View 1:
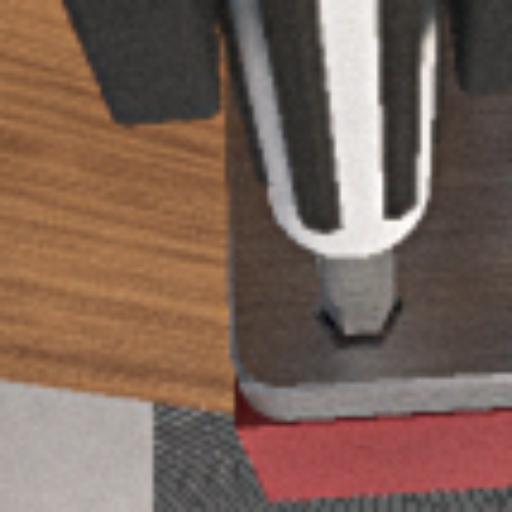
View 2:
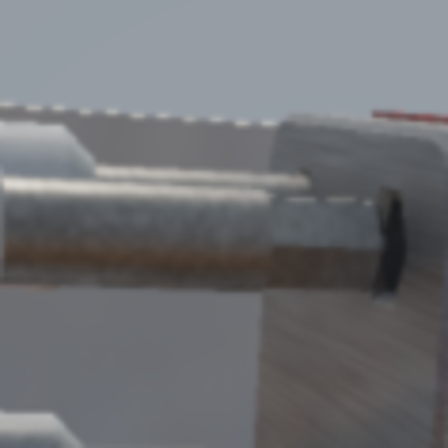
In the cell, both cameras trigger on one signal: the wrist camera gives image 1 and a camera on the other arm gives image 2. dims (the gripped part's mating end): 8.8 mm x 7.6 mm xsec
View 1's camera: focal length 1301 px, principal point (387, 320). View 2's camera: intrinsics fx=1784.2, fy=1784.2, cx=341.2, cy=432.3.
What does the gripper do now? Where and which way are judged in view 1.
It's lined up and straight, so guide it straight in.
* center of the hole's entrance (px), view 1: (358, 309)
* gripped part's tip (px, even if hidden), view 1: (359, 306)
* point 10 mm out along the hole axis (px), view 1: (355, 279)
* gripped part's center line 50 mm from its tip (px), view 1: (341, 108)
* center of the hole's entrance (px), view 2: (386, 247)
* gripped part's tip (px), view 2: (372, 246)
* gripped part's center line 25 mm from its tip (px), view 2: (84, 234)
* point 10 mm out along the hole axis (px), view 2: (274, 242)
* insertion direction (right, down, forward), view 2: [0.96, 0.01, 0.28]
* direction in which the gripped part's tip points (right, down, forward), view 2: [0.96, 0.01, 0.28]
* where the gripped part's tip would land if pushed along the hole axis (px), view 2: (385, 246)
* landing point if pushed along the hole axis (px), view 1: (359, 309)
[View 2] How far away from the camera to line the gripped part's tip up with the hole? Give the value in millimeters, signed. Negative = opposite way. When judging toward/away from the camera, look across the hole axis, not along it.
-0.2
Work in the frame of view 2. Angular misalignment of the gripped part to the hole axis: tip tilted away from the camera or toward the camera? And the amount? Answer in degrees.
0 degrees
